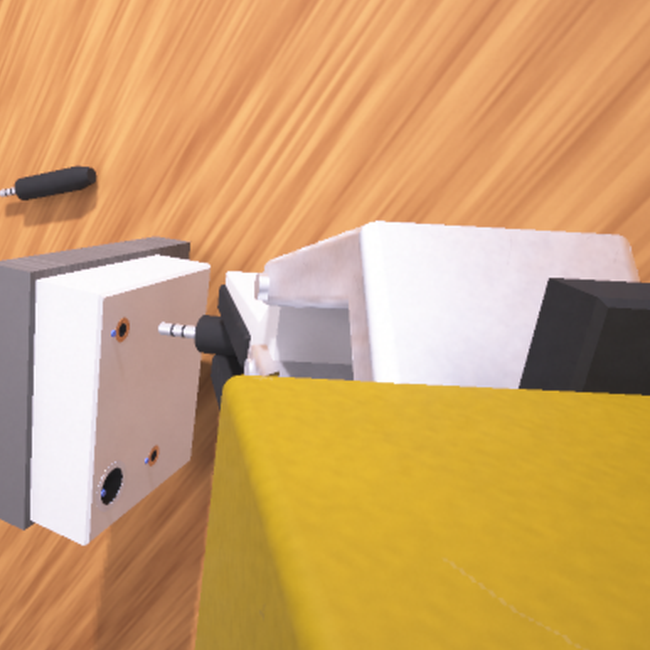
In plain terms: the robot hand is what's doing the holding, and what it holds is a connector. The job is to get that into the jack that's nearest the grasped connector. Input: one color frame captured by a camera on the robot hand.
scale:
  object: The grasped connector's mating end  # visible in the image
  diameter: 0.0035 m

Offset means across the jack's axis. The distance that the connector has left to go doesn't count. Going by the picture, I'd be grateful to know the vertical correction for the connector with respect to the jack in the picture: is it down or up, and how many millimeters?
Down, 3.0 mm

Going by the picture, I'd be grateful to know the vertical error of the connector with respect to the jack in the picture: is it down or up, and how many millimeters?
Up, 3.0 mm

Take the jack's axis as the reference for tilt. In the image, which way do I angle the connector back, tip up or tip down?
Tip up

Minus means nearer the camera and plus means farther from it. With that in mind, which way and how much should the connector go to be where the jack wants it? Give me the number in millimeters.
-3.6 mm

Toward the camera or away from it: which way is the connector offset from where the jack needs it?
Away

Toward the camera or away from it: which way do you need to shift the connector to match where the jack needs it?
Toward

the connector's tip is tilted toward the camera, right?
no
